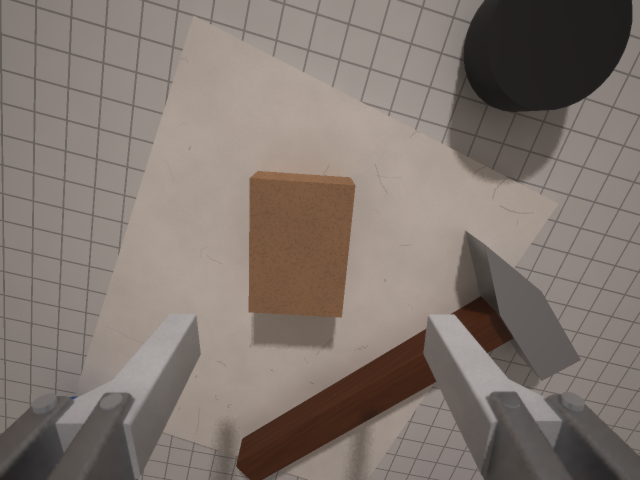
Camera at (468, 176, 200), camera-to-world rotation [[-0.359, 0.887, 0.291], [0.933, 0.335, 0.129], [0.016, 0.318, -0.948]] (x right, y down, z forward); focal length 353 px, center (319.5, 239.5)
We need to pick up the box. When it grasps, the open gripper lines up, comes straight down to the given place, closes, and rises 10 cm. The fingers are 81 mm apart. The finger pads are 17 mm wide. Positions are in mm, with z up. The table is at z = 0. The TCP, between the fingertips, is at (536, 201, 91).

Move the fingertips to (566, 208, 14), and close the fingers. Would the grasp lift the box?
Yes

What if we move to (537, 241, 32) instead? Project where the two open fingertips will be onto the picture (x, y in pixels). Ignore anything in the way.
(306, 295) and (458, 295)

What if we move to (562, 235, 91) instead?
(268, 414) and (475, 413)

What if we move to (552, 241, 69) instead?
(292, 362) and (474, 362)

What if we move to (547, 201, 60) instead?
(213, 315) and (394, 315)

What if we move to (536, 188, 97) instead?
(156, 334) and (398, 334)

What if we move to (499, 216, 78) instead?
(277, 245) and (497, 246)

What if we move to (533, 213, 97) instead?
(229, 349) and (465, 349)
